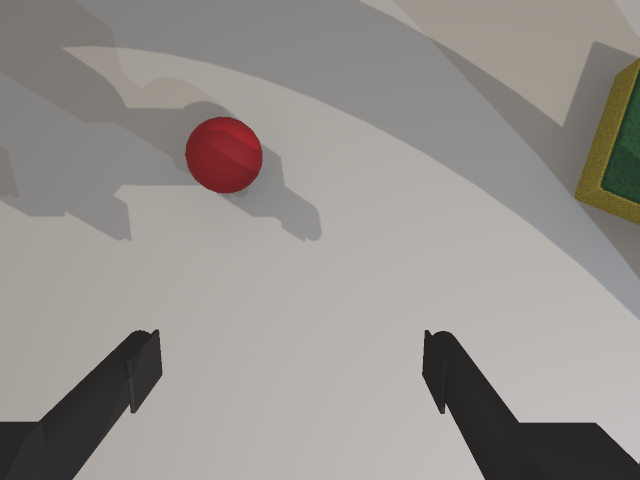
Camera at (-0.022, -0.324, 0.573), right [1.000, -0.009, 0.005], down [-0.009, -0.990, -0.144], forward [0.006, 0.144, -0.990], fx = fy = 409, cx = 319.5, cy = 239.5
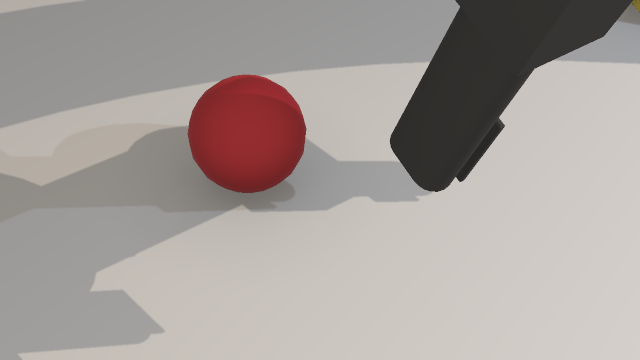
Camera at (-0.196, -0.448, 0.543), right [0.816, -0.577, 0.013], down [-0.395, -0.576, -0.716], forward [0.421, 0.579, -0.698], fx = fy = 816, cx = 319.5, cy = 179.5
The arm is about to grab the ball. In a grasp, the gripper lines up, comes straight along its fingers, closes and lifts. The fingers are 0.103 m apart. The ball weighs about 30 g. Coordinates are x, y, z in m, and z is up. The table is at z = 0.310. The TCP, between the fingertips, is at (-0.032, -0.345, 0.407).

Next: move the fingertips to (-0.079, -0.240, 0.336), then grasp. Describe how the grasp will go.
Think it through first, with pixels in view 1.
Open fingertips: (135, 159) and (306, 159)
Their height above the table: 0.026 m
Way in: clear.
The fingers overlap it by 0.018 m from their tips.
Width at the pads: 0.043 m
Once gripped, the pads press on it about 10° from head-on.
Weight: about 30 g
Center of mass: (224, 155)
The pads can hold that.
Answer: It's held firmly, and lifts cleanly.

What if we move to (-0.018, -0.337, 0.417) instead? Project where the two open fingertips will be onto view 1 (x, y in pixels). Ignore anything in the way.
(190, 335) and (467, 336)

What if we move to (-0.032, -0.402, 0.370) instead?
(186, 470) and (408, 470)
